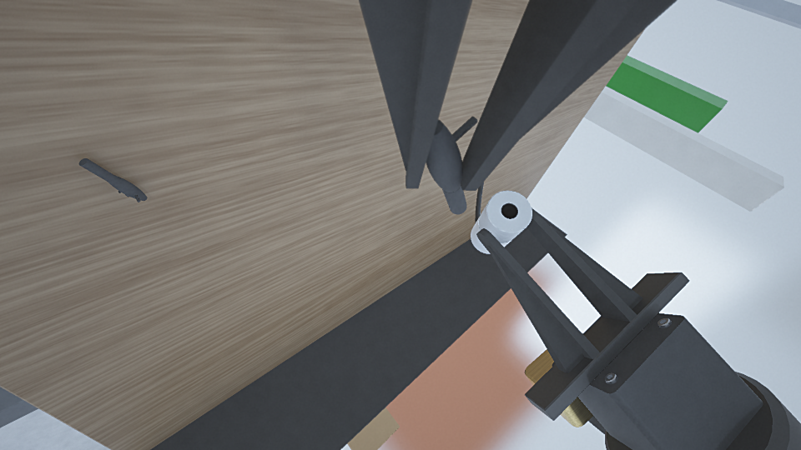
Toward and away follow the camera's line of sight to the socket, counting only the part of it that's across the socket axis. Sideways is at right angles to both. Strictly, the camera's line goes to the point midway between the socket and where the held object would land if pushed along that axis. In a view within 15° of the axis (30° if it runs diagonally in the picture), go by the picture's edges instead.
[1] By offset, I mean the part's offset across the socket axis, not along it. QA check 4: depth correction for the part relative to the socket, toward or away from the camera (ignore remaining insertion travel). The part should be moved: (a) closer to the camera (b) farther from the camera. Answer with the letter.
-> b
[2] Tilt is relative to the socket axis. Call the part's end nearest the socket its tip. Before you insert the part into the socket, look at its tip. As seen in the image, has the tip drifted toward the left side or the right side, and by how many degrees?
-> The right side, 12 degrees
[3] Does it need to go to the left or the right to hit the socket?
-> right
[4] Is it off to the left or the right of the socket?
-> left
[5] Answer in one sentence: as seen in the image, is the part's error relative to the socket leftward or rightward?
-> Its error is leftward.
